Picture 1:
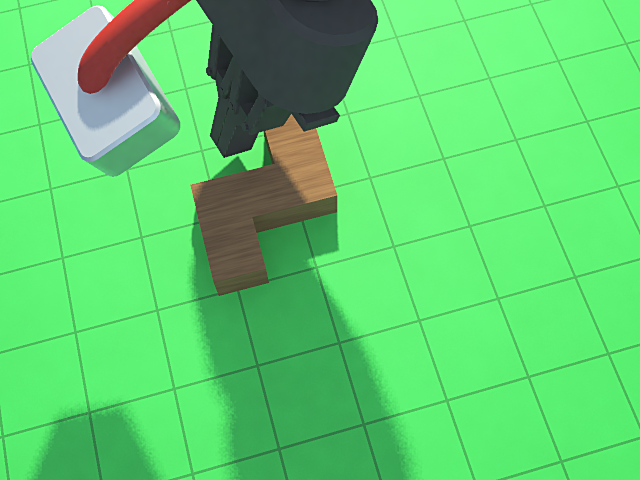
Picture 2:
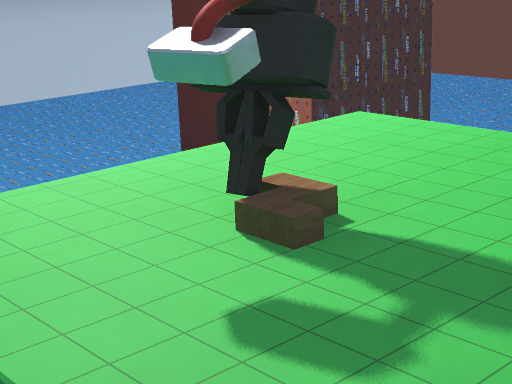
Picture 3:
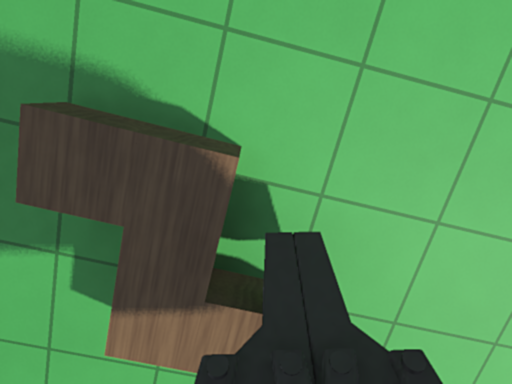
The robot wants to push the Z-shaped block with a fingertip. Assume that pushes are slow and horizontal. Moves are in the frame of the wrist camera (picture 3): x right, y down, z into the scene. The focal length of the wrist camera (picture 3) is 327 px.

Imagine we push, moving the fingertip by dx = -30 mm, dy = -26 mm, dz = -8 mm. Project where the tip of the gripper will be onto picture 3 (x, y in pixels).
[194, 171]

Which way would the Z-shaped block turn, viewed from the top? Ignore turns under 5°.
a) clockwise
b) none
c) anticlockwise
c
